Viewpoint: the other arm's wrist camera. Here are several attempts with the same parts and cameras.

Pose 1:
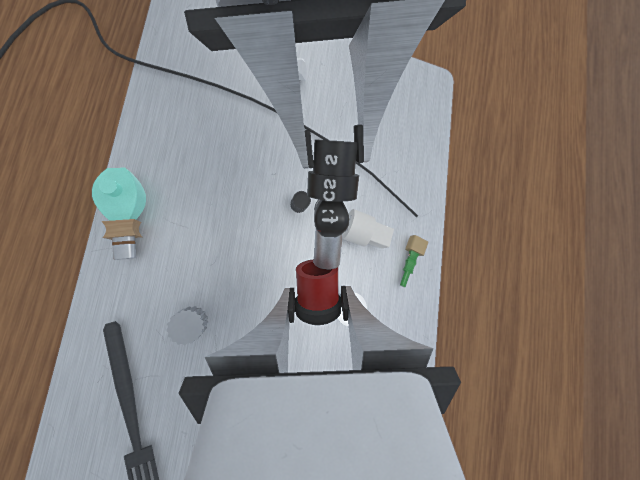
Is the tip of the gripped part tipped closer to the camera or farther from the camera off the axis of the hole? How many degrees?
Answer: 2° closer

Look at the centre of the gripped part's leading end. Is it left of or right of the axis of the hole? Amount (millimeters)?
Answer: 4.5 mm right

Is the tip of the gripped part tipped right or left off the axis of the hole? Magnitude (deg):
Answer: 5° left

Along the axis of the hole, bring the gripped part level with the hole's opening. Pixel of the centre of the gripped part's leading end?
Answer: (326, 265)

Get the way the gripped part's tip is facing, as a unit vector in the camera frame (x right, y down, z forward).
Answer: [-0.06, 0.94, 0.34]

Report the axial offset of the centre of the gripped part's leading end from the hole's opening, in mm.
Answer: 0.7

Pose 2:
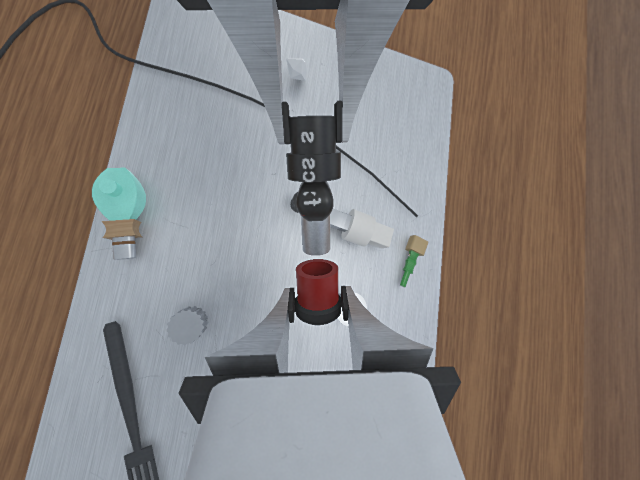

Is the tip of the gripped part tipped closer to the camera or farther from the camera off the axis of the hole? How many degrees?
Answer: 0°

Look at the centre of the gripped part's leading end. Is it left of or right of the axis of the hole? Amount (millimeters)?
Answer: 0.0 mm

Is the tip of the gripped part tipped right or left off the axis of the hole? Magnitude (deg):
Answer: 0°

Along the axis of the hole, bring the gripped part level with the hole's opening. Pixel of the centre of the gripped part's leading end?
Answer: (317, 268)

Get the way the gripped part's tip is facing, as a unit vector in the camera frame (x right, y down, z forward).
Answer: [0.02, 0.93, 0.37]

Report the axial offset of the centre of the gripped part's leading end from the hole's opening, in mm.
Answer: 9.1

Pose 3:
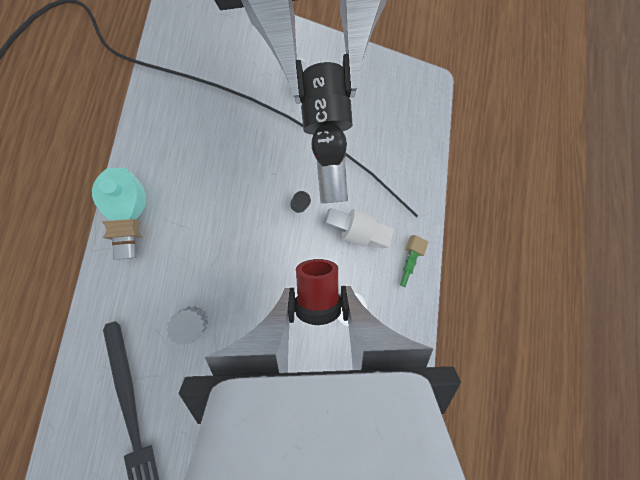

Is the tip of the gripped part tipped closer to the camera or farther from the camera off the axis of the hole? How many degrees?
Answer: 13° closer

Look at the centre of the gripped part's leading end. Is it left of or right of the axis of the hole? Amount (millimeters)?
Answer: 8.3 mm right

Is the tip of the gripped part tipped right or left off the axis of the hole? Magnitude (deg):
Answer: 4° right

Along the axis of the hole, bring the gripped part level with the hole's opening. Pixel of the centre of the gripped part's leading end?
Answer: (334, 260)

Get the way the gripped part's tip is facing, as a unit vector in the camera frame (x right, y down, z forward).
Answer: [0.09, 0.99, 0.14]

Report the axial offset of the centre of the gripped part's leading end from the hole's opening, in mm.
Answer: 28.4

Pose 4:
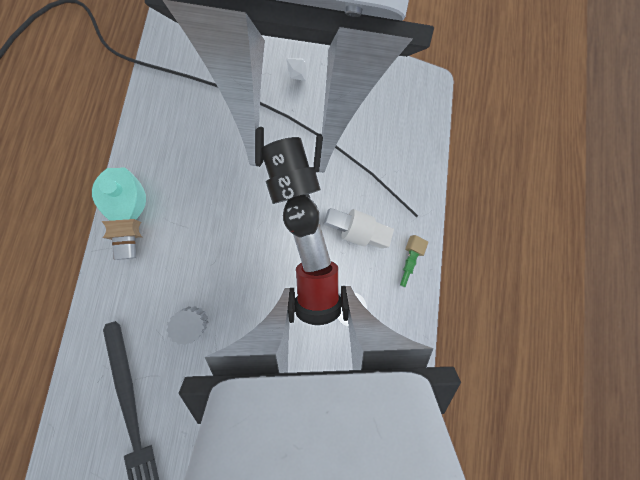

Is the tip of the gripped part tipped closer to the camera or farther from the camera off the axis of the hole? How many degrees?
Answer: 13° closer

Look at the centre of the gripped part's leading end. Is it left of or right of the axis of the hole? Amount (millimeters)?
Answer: 0.3 mm right

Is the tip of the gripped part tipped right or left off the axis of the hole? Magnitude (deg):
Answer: 15° right

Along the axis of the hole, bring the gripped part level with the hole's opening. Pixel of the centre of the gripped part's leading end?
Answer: (317, 271)

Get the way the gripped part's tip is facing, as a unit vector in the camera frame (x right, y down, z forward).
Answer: [0.28, 0.95, 0.15]

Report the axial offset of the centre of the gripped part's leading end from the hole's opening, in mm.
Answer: 2.6

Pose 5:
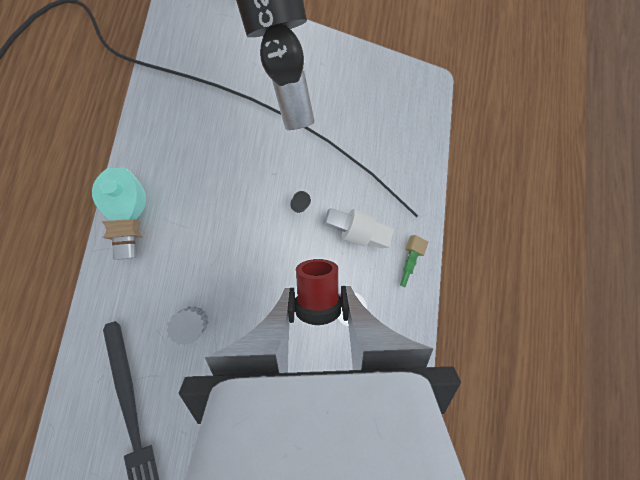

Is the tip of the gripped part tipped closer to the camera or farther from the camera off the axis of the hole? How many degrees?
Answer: 11° farther

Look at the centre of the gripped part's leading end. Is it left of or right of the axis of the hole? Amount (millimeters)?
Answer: 4.9 mm left

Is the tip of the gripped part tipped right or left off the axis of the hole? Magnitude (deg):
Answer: 11° right

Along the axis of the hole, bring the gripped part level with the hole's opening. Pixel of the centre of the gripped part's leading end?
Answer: (306, 259)

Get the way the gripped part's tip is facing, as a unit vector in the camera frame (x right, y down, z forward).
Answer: [0.21, 0.82, 0.54]

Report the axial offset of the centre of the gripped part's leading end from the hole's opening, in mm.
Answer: 60.2

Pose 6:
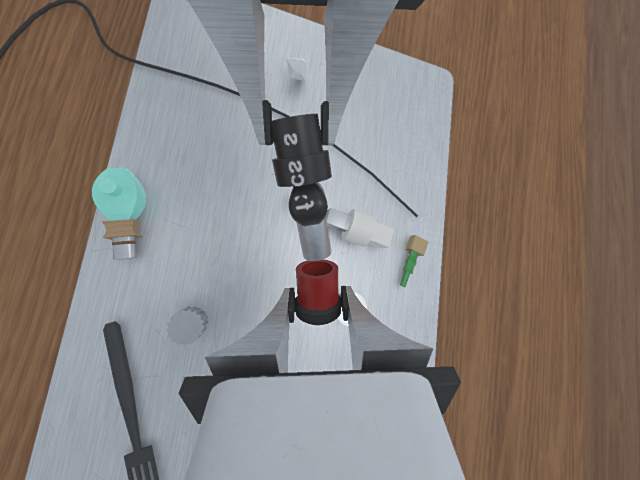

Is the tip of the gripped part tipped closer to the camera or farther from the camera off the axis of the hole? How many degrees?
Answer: 0°

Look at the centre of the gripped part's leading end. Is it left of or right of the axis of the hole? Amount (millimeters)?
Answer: 0.3 mm right

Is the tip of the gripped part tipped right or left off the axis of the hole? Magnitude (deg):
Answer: 7° right

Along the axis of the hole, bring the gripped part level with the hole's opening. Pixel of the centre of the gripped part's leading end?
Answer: (318, 273)

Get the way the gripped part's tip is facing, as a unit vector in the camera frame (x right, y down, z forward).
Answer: [0.15, 0.92, 0.36]

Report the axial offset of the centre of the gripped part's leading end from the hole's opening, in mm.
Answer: 9.1

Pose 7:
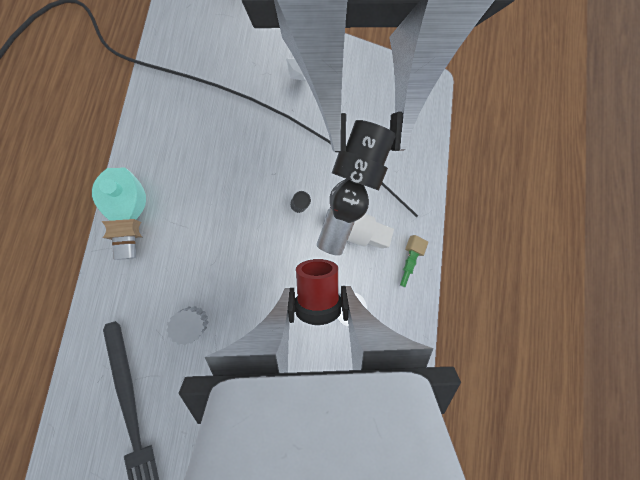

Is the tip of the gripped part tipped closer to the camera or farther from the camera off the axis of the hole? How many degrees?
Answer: 6° closer

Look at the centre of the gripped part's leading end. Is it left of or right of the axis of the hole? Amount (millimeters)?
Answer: 5.6 mm right

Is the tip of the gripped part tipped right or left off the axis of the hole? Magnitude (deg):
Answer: 21° left

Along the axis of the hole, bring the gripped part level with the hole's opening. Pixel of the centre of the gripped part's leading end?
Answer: (329, 266)

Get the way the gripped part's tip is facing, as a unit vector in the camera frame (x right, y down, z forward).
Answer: [-0.34, 0.91, 0.25]

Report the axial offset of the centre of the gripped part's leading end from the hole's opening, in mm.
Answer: 8.6

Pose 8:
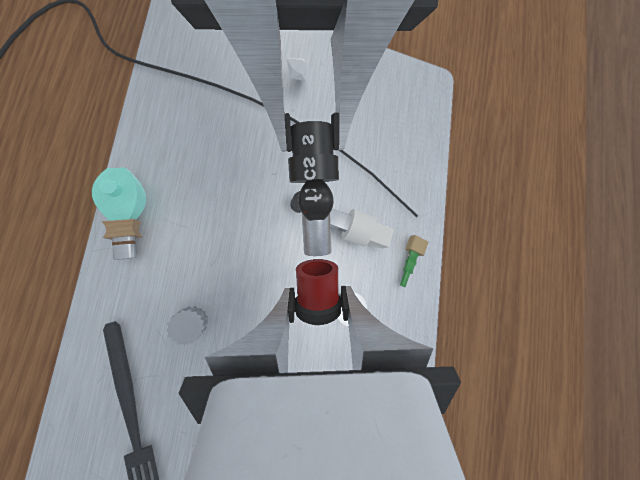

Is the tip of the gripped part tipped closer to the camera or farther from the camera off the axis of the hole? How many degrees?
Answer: 13° closer

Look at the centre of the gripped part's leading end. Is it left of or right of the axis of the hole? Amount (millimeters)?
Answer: 0.5 mm right

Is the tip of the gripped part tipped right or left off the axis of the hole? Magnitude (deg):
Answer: 1° right

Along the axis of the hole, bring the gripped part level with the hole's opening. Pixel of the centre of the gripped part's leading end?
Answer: (318, 268)

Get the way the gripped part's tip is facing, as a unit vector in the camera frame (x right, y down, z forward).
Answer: [0.05, 0.99, 0.15]

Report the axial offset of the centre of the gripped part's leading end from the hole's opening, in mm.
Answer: 7.4
